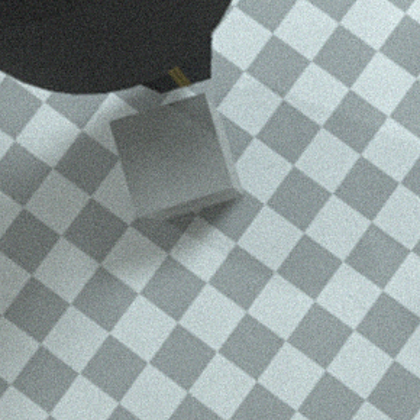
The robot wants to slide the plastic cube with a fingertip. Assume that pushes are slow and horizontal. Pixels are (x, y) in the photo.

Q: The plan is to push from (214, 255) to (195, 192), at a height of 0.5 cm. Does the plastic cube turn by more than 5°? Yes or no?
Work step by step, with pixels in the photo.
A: In the photo, it goes mostly up.
The center of mass is at (182, 161). Projected to the push's height, it's at (188, 165).
The push's line passes through the center of mass.
Pushing up, through the center of mass, slides it with almost no turn.
Answer: No
